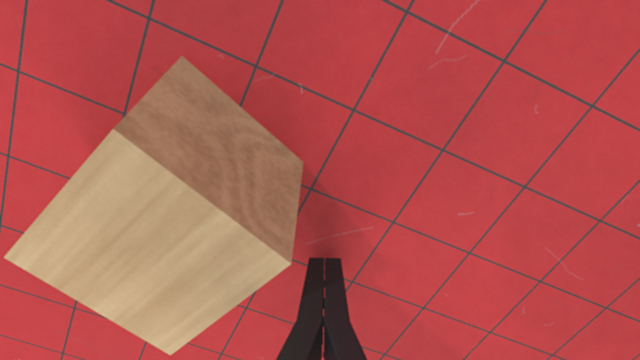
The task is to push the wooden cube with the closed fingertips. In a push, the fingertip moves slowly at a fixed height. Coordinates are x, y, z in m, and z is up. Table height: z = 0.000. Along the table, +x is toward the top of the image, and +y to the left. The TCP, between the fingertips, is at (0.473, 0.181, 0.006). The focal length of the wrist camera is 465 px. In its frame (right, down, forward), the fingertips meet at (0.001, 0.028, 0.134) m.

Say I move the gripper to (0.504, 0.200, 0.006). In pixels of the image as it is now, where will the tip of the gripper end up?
(248, 185)

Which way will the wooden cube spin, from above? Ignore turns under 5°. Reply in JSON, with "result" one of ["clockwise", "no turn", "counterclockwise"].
{"result": "counterclockwise"}

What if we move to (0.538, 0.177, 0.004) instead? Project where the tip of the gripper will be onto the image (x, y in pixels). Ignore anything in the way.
(341, 50)
